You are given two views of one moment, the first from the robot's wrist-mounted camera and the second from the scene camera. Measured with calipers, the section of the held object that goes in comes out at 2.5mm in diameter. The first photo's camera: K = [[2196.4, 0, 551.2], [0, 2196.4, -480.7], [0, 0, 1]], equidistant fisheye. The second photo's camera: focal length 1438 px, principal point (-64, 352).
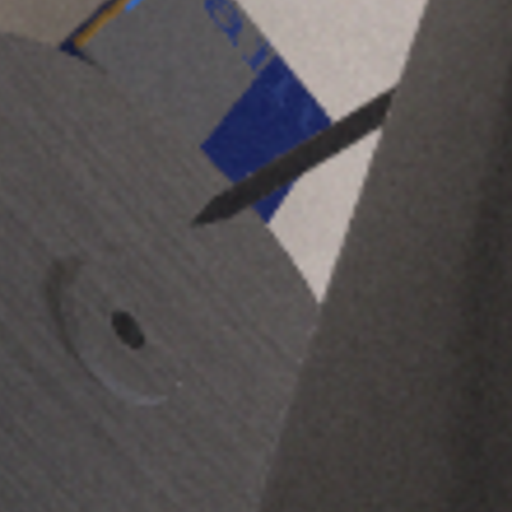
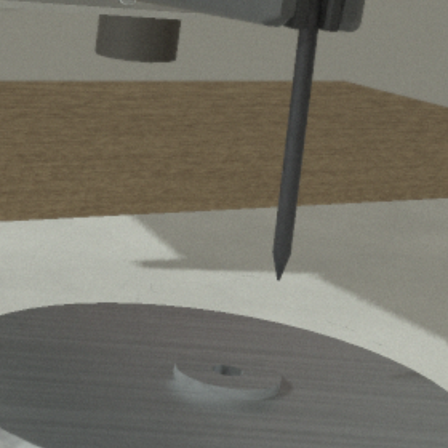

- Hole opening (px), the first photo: (127, 329)
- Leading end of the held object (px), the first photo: (192, 225)
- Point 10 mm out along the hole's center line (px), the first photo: (205, 278)
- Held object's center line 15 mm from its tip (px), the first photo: (315, 150)
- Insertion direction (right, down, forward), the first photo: [-0.78, 0.61, 0.17]
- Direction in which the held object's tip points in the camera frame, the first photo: [-0.78, 0.57, 0.27]
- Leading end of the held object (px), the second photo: (278, 280)
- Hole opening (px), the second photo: (227, 370)
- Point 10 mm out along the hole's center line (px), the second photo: (239, 301)
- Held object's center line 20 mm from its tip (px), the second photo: (296, 131)
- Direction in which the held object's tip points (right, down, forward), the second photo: [-0.06, 0.97, 0.24]
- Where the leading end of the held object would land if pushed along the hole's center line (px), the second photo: (262, 371)
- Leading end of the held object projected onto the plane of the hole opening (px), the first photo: (89, 294)
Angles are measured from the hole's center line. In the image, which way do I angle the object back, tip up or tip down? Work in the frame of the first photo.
Tip down
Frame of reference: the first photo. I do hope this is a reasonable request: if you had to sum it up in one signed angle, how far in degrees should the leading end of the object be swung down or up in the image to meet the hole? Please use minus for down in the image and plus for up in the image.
-3°
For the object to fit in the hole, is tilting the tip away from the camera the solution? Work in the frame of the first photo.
No
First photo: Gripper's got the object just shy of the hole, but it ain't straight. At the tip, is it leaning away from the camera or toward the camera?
Away
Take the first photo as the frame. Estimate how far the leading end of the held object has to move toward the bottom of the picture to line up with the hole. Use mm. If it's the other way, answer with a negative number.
4.6
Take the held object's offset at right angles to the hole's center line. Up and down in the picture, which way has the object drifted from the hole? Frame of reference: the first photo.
Up
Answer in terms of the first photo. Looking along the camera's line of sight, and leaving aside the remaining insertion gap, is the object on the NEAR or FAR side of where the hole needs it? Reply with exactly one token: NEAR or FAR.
NEAR
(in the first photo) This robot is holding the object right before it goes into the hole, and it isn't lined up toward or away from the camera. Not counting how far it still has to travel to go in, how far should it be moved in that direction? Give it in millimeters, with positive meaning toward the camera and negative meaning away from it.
-2.0 mm
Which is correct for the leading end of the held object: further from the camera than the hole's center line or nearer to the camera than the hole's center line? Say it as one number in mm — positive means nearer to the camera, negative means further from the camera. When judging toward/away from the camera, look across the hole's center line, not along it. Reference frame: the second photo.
-2.0
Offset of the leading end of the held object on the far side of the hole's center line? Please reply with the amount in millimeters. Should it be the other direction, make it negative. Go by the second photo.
2.0
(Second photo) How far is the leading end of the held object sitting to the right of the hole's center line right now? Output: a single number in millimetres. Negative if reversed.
4.6
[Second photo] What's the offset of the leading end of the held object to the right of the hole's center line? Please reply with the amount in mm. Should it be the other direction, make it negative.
4.6
